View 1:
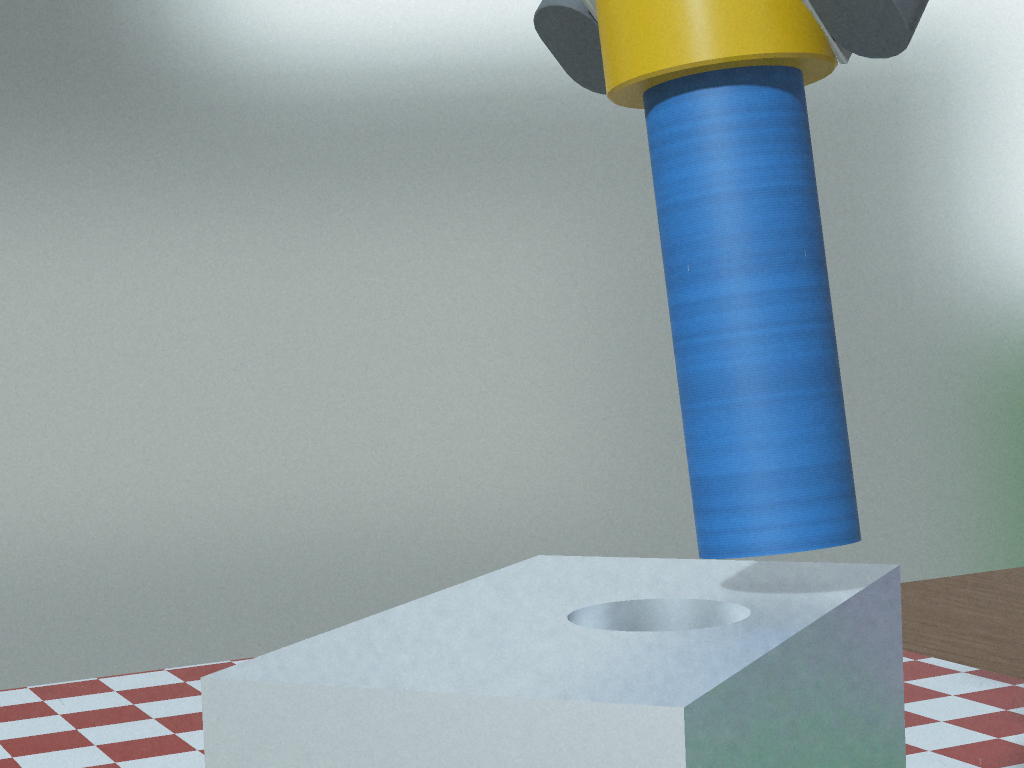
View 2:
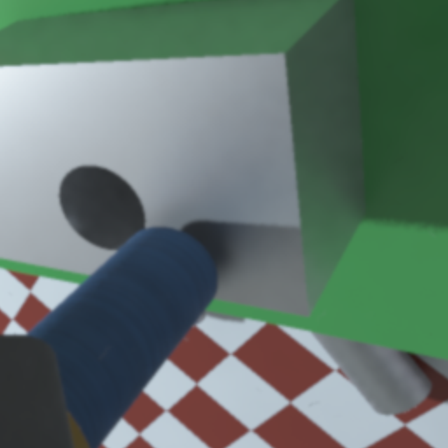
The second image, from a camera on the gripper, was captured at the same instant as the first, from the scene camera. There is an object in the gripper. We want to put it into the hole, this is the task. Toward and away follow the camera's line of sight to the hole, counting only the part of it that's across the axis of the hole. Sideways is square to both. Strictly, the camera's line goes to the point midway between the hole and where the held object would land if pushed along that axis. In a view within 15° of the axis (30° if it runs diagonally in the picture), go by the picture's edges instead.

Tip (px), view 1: (779, 548)
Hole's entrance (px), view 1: (658, 614)
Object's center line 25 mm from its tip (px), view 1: (756, 355)
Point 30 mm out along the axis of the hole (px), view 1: (649, 369)
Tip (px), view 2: (169, 271)
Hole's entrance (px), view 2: (100, 208)
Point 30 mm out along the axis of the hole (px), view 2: (28, 276)
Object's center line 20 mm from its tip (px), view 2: (128, 315)
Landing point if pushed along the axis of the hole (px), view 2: (180, 257)
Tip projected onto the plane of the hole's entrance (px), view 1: (781, 592)

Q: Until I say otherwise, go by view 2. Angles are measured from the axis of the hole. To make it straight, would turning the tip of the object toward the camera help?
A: Yes

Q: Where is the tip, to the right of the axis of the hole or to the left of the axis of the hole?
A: Right

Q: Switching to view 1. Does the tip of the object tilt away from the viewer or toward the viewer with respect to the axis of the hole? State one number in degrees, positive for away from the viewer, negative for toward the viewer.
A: -5

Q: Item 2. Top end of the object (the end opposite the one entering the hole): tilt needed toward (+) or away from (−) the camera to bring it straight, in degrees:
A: 5°

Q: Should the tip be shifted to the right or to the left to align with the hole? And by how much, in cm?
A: 1.54 cm left
